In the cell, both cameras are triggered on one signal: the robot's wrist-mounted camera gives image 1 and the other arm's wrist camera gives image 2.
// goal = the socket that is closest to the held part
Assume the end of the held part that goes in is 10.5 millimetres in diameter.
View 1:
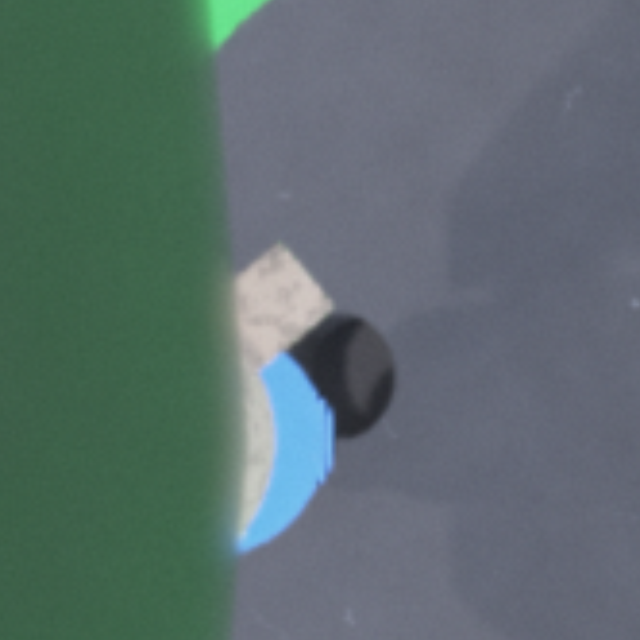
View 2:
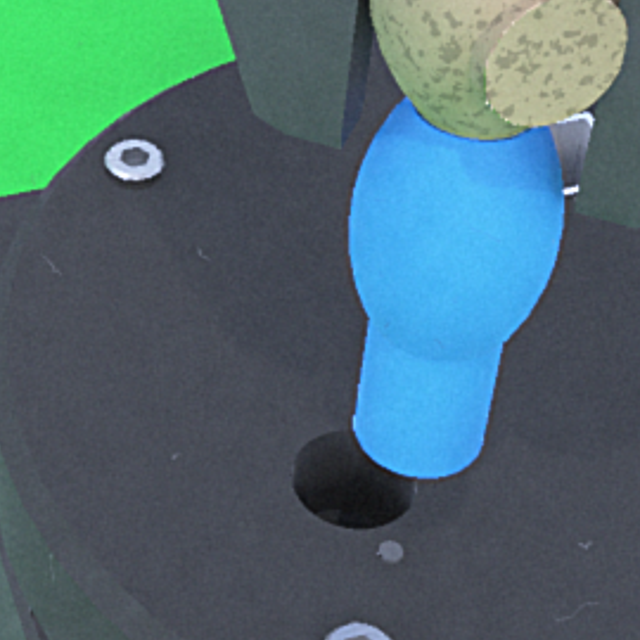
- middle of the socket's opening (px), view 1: (332, 376)
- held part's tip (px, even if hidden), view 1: (271, 440)
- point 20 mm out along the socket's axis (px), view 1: (255, 374)
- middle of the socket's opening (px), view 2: (353, 478)
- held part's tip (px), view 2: (417, 434)
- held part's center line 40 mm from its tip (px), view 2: (491, 15)
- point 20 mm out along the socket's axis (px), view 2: (377, 321)
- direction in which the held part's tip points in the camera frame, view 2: [-0.02, 0.81, 0.59]
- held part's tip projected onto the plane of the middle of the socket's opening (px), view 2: (402, 514)
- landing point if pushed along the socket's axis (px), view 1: (310, 437)
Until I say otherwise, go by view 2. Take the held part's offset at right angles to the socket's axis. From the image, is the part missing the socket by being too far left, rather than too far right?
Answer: No
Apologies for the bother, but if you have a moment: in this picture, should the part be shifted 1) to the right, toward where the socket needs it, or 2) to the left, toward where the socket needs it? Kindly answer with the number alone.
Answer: 2
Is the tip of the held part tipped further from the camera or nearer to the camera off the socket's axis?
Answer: nearer
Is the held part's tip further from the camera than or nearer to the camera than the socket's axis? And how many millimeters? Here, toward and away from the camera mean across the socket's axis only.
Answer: nearer, 2.8 mm
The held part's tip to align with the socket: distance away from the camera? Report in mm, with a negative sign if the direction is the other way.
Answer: 2.8
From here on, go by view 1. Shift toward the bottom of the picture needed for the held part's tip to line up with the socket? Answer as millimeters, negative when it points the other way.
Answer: -5.0
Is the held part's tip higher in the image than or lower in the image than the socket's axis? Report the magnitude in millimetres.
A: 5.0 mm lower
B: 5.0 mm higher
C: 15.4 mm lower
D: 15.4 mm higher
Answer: A
